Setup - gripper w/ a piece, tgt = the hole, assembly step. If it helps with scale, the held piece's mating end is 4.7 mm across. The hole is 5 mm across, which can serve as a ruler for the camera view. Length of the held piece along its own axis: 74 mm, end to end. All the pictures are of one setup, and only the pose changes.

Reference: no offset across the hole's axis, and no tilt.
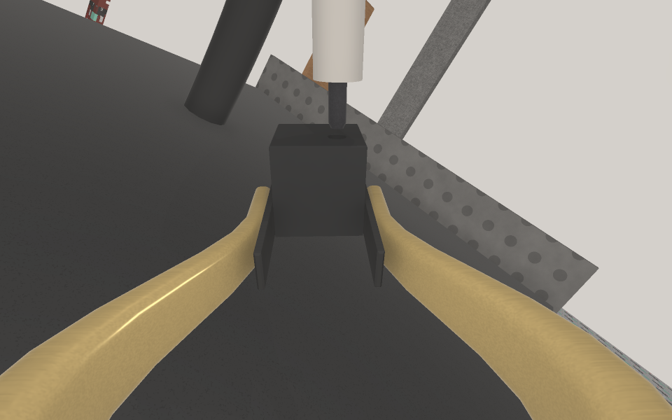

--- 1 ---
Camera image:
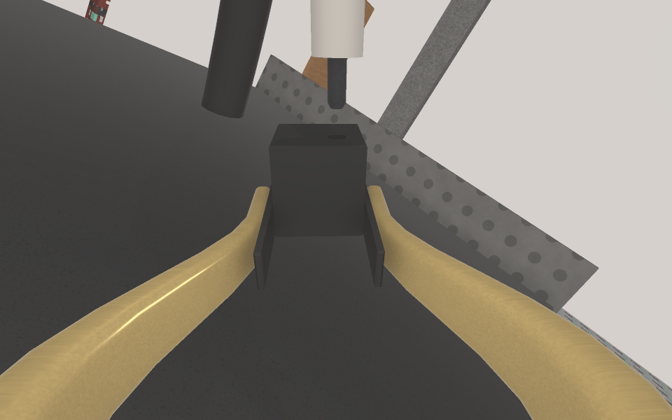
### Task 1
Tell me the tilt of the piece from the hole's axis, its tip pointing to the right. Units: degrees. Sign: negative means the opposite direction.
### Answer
0
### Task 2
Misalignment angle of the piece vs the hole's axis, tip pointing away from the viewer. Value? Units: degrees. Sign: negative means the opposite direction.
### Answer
0
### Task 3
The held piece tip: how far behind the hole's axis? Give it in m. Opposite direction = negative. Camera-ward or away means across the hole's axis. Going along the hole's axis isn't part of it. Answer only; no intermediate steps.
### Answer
-0.002
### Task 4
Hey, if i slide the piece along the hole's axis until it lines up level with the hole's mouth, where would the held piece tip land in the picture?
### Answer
x=336, y=138
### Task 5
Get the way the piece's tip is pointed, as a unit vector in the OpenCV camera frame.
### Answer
[-0.01, 0.90, 0.44]

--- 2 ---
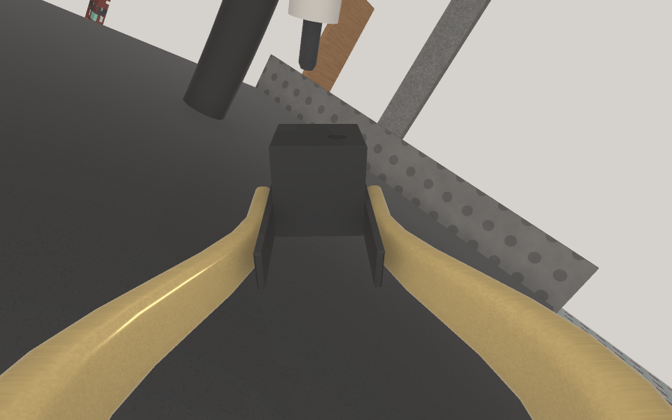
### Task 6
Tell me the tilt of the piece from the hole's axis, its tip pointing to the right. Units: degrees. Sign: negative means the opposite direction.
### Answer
-9
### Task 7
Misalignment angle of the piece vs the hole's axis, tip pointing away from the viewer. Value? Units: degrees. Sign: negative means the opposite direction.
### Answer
8
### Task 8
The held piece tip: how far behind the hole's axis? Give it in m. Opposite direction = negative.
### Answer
0.007
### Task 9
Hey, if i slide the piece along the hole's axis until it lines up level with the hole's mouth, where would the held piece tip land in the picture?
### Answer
x=308, y=130
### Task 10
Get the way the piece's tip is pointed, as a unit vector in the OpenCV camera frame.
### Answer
[-0.18, 0.81, 0.56]

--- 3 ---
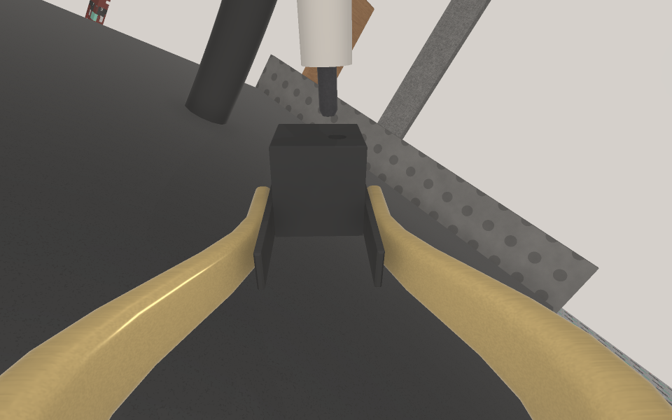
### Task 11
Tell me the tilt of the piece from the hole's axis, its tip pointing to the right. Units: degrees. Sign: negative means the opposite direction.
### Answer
2
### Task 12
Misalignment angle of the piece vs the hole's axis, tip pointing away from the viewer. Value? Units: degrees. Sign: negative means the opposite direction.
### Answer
1
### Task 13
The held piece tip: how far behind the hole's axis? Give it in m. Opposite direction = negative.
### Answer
-0.002
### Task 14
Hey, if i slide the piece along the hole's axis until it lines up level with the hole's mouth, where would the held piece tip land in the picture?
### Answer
x=328, y=138
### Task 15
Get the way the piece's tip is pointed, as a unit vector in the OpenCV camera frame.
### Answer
[0.03, 0.89, 0.45]

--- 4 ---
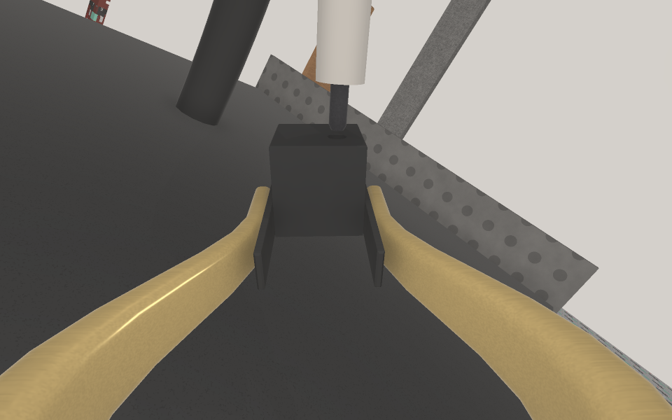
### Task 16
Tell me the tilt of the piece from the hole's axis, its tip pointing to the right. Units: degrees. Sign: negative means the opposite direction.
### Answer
-3
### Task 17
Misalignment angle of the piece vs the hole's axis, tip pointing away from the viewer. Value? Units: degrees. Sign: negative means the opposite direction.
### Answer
-1
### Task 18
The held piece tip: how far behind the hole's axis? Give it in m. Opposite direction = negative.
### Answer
0.000
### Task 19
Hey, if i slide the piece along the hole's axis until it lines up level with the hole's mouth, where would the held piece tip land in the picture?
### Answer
x=337, y=136
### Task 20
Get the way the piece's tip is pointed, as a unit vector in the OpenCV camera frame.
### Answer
[-0.06, 0.90, 0.44]

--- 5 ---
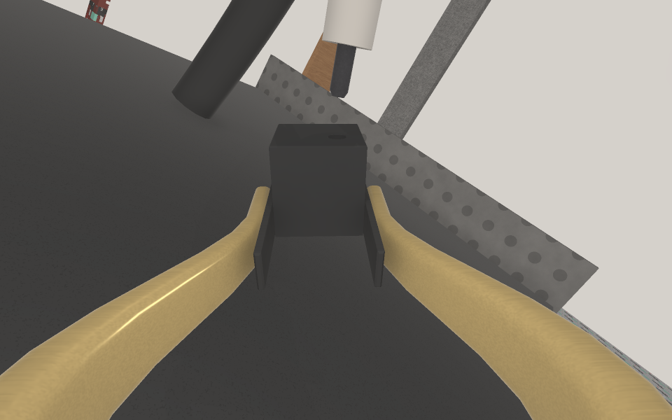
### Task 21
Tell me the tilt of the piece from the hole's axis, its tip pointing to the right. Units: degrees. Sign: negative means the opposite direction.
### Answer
-10
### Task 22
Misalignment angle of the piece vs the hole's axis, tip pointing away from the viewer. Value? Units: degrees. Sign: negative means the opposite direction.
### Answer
-4
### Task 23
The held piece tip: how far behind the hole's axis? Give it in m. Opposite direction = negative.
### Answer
0.000
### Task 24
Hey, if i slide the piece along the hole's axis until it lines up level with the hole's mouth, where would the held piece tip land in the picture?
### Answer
x=337, y=136
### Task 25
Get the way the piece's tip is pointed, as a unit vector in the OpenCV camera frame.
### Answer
[-0.18, 0.91, 0.38]

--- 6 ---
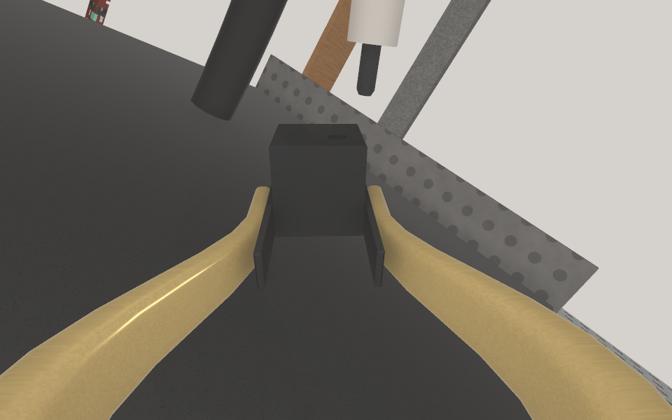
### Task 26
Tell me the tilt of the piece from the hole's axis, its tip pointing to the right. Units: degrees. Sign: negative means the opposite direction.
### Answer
-6
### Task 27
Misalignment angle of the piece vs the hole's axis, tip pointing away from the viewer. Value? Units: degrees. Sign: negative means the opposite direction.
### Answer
0
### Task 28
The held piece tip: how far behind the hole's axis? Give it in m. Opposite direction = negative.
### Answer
0.002
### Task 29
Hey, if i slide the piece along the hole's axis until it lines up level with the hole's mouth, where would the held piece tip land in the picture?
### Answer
x=362, y=135
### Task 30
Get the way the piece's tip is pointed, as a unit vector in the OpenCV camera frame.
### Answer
[-0.11, 0.89, 0.44]

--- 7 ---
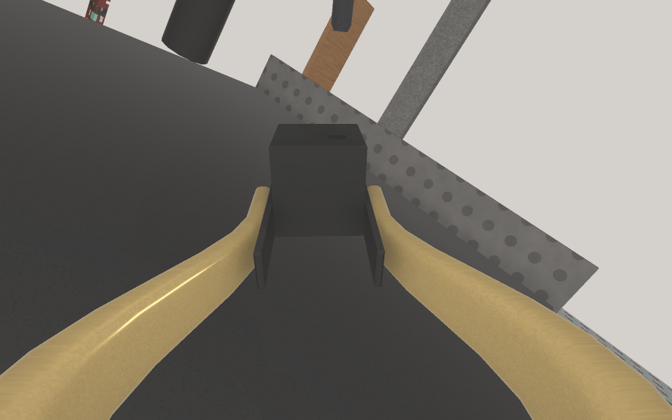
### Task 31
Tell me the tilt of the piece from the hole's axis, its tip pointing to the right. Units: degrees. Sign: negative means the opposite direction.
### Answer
-5
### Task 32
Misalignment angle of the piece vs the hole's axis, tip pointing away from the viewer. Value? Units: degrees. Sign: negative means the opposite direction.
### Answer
-2
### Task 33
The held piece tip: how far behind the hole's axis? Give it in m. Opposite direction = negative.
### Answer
-0.002
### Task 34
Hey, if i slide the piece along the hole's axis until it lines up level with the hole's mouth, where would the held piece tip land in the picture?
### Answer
x=339, y=138
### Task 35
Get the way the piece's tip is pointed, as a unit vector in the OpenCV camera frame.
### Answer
[-0.10, 0.91, 0.41]
